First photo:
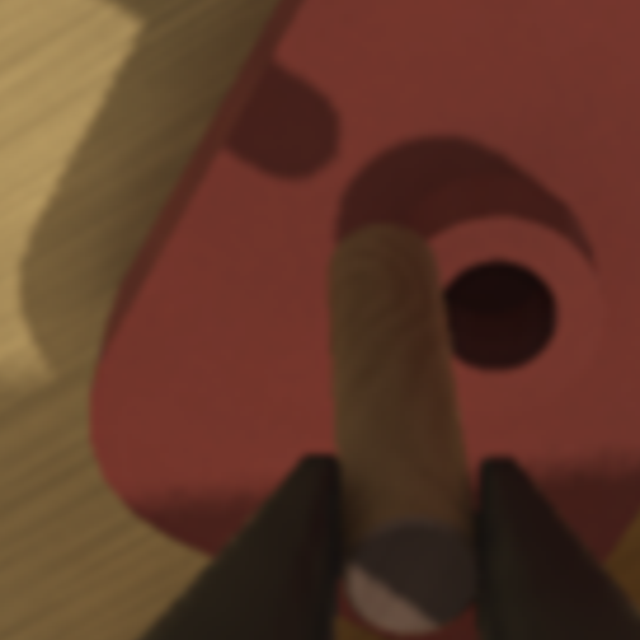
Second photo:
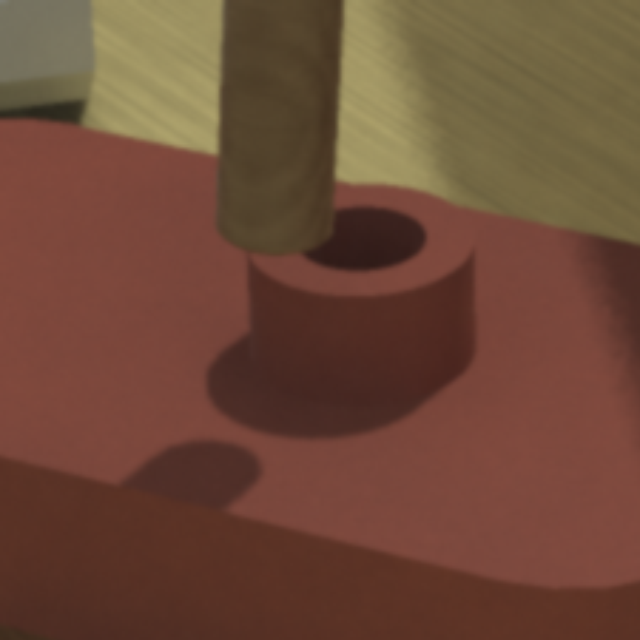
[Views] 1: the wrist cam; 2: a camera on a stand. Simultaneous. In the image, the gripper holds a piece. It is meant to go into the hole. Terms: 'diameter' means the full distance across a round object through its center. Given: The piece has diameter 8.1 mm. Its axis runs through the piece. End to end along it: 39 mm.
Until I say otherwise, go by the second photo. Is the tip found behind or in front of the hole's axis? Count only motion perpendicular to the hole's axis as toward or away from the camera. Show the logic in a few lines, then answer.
The second photo: tip at (273, 230), hole at (360, 238)
The first photo: tip at (382, 271), hole at (496, 316)
Let g be the gap along the axis, d the offset away from the second photo's camera, and s the offset to the right in the second photo
s ≈ -6.1 mm
In the second photo it looks 0.7 mm out along the axis: 0.87 g + 0.49 d + 0.01 s = 0.7
In the first photo it looks -7.7 mm across the axis (right is positive): 0.99 d - 0.17 s = -7.7
Solving: g = 5.8 mm, d = -8.8 mm
=> in front

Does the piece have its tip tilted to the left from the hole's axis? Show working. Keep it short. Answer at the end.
Tip at (273, 230)
10 mm back along its center line: (279, 97)
If it were straight, that would be at (269, 99)
The difference has a component of 10.5 px to the right
At about 14.85 px/mm, that's 10.5 / 14.85 = 0.7 mm
Its tail end leans asin(0.7 / 10) = 4° that way, so its tip points to the left
=> yes

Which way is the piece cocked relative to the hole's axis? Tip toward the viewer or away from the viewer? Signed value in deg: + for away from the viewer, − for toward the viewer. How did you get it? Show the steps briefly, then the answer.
If it were straight, the piece would be seen about 61° from end-on
It's seen about 63° from end-on
Its tail end leans 63 - 61 = 2° away from the viewer, so its tip points toward the viewer
=> -2
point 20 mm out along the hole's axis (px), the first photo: (514, 437)
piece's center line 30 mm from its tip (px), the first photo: (405, 497)
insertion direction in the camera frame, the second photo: [0.05, 0.80, 0.60]
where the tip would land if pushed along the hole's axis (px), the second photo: (276, 304)
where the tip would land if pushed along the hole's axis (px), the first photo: (381, 241)
